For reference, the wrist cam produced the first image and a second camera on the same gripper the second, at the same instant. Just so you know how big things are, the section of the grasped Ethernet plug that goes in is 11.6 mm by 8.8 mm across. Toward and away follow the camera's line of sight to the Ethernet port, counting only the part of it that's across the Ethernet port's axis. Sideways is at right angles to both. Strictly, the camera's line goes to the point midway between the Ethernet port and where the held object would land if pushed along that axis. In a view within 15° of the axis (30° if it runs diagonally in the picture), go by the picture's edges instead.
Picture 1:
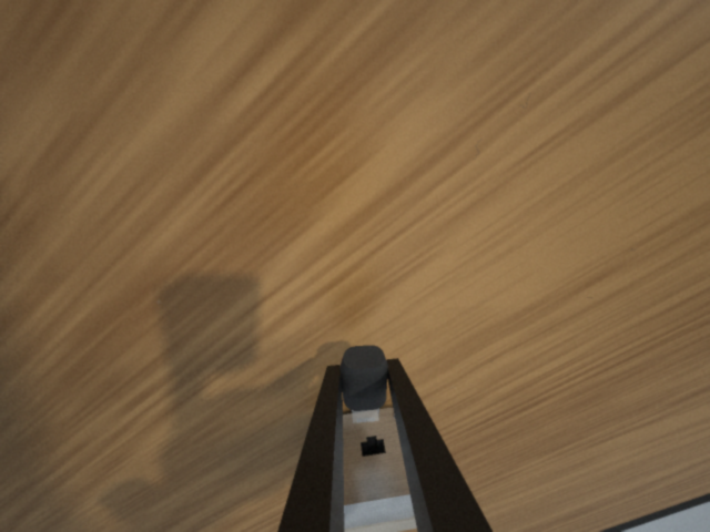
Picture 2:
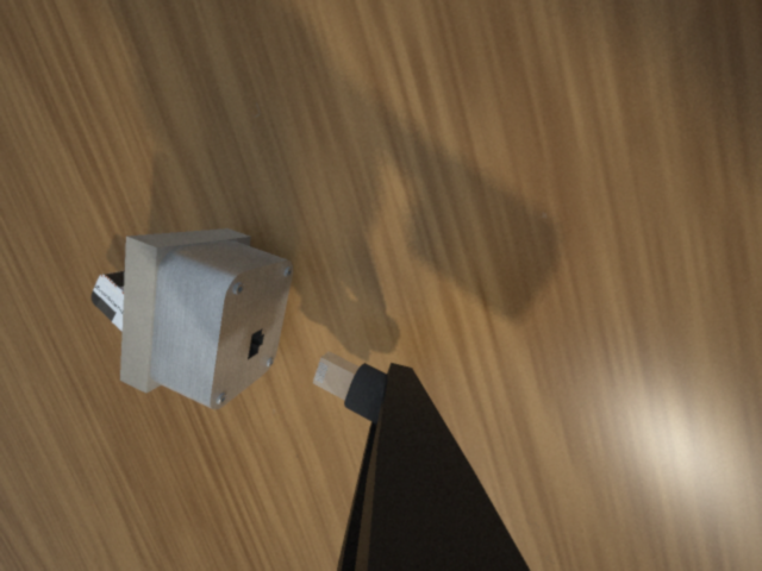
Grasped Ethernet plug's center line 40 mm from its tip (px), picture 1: (363, 360)
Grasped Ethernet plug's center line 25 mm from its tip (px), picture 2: (377, 396)
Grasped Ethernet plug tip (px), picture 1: (365, 415)
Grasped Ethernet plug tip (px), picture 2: (320, 366)
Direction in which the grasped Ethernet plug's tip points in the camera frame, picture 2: [-0.89, -0.38, 0.24]
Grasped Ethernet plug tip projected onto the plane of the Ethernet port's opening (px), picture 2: (255, 339)
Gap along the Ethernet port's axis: 29.4 mm
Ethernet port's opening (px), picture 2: (255, 344)
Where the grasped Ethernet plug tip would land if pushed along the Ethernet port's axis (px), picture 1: (368, 448)

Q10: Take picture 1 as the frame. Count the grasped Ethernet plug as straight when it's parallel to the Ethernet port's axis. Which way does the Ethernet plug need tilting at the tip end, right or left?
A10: Right
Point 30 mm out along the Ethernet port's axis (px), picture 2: (320, 371)

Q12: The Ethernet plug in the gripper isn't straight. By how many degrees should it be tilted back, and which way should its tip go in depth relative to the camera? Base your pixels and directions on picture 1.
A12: 4°, tip toward the camera
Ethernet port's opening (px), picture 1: (372, 447)

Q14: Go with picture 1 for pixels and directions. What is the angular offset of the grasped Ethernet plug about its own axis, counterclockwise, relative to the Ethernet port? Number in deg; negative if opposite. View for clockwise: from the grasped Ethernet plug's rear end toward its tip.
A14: -3

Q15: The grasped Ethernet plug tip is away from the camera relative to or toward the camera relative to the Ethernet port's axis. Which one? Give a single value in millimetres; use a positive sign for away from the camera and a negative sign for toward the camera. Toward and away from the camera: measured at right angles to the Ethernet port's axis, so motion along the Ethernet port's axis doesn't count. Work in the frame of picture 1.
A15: -0.1

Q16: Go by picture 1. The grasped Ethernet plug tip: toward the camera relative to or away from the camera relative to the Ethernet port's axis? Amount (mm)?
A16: Toward, 0.1 mm

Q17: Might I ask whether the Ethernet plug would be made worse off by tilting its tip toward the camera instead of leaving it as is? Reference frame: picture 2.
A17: No

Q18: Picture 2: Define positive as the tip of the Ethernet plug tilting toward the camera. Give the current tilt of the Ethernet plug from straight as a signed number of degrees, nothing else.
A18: -2
